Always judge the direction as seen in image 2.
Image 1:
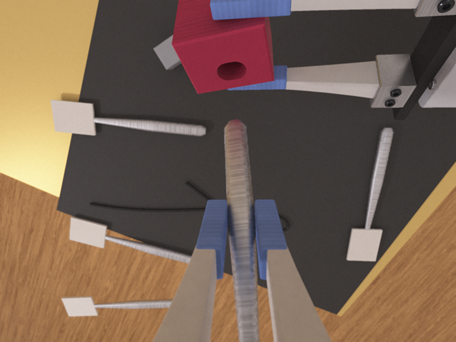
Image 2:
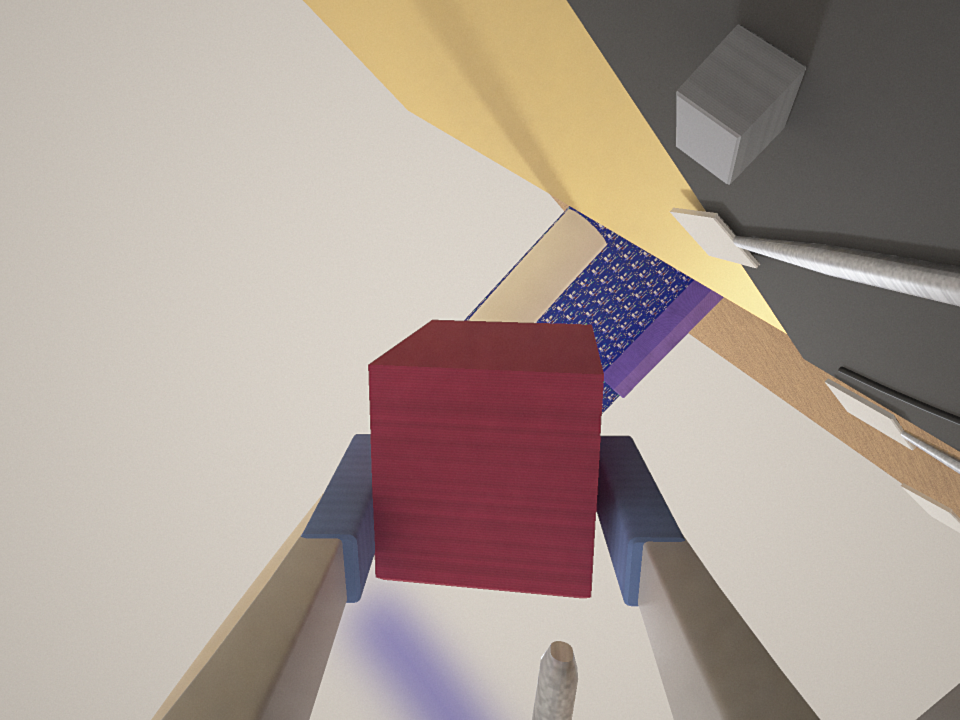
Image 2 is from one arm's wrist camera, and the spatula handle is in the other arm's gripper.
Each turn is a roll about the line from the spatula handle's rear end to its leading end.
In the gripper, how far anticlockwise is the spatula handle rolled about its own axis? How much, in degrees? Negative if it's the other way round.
-11
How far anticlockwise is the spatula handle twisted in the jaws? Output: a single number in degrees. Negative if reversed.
-11
